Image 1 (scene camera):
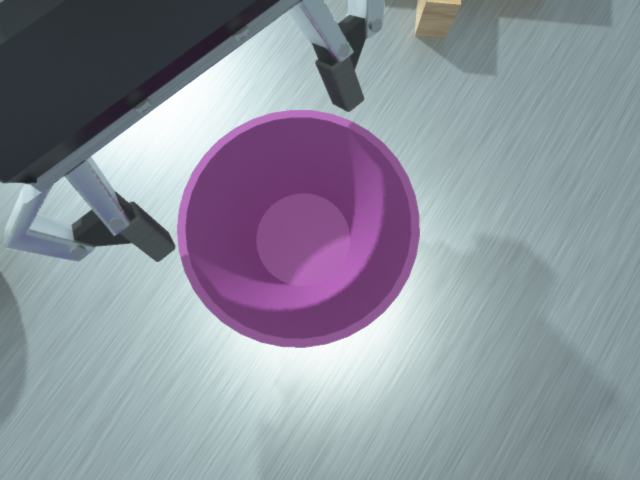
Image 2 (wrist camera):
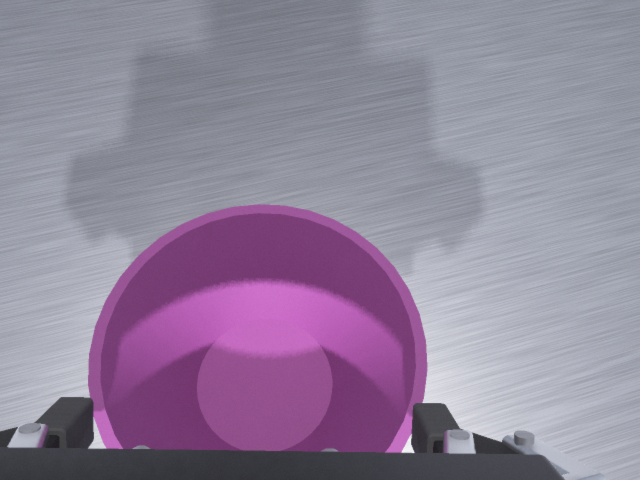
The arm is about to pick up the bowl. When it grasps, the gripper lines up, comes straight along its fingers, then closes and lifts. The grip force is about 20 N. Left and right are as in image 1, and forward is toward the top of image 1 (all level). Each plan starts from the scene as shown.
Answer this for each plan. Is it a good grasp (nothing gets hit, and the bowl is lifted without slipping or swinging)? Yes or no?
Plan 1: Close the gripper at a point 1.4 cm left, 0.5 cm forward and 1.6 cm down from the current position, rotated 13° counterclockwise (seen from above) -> No
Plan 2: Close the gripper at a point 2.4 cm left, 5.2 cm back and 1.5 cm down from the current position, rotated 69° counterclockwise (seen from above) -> No
